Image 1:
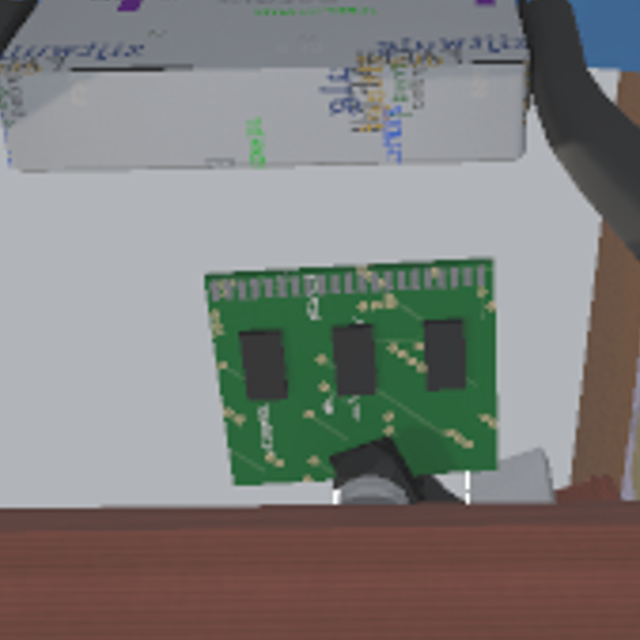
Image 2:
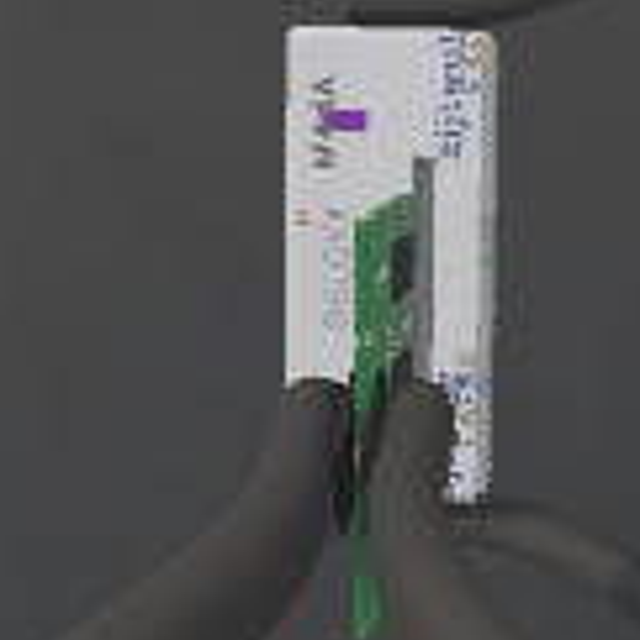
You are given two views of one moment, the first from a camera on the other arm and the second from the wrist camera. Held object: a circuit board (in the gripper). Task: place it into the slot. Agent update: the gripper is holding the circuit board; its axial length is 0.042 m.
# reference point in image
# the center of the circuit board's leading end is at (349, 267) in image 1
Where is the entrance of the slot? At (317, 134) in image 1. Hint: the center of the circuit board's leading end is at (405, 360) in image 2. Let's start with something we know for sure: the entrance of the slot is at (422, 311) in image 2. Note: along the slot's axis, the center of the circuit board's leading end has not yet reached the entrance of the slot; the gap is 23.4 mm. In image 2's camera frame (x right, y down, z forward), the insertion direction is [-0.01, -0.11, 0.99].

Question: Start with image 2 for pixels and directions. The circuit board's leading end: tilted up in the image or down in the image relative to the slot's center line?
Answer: up
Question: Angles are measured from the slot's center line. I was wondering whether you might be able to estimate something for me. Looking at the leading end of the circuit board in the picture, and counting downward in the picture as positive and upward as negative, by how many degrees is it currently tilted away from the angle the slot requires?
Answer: -2.2°
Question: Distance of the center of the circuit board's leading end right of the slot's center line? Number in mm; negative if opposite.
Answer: 0.1
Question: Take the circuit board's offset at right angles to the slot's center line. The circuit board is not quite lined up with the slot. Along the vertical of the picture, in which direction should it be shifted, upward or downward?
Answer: Upward
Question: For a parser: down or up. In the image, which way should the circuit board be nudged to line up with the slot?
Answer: up
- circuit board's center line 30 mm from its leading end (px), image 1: (362, 419)
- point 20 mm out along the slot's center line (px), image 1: (323, 249)
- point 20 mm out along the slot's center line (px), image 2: (407, 328)
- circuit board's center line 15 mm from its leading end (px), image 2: (392, 382)
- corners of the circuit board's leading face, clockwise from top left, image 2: (400, 195), (413, 195), (410, 520), (398, 520)
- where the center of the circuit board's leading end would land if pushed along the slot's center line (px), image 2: (423, 337)
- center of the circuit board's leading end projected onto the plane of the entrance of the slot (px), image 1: (344, 134)
